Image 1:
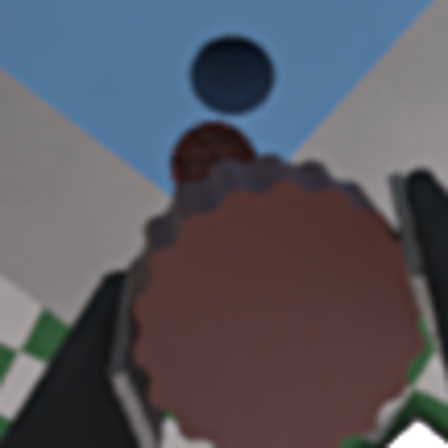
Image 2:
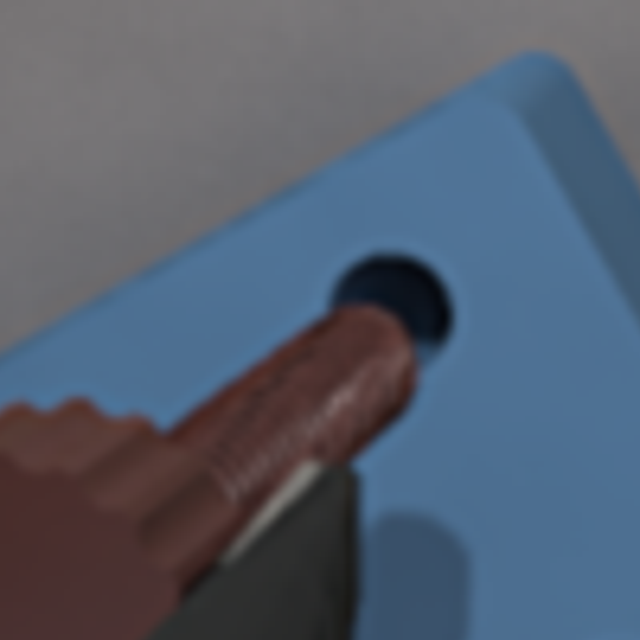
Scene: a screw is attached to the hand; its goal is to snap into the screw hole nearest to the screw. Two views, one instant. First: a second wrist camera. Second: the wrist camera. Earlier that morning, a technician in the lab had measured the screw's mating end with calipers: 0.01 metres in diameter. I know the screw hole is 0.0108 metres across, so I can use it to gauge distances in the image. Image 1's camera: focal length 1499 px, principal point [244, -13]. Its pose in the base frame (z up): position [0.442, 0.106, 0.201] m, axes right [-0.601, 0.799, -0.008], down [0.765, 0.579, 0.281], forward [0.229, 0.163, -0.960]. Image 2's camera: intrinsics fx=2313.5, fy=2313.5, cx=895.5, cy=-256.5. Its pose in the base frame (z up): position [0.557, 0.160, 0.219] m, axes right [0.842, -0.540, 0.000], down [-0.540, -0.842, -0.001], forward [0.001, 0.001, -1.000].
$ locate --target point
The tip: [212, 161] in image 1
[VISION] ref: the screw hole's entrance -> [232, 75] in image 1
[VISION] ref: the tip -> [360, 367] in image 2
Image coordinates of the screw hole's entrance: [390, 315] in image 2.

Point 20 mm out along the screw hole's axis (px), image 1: [229, 135]
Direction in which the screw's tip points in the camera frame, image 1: [-0.13, -0.16, 0.98]
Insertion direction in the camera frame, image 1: [0.01, -0.28, 0.96]
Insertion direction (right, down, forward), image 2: [0.00, 0.00, 1.00]
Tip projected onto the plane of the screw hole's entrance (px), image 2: [420, 297]
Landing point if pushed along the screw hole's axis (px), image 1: [217, 93]
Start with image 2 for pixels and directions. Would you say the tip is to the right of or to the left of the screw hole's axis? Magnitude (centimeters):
Right, 0.26 cm
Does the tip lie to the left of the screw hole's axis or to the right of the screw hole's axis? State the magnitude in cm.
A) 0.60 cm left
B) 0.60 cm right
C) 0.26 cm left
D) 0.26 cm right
D
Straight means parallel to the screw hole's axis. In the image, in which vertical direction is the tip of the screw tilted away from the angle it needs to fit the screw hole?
Up
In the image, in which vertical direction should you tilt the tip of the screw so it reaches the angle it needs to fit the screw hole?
Down
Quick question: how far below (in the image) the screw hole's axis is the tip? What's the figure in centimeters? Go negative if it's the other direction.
-0.15
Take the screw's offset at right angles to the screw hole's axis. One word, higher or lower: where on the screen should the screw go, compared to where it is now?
lower
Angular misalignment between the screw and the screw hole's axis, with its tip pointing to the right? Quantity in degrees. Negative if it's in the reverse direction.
10
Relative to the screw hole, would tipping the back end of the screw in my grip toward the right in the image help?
Yes
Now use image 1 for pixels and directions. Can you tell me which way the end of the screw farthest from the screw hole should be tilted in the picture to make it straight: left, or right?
Left
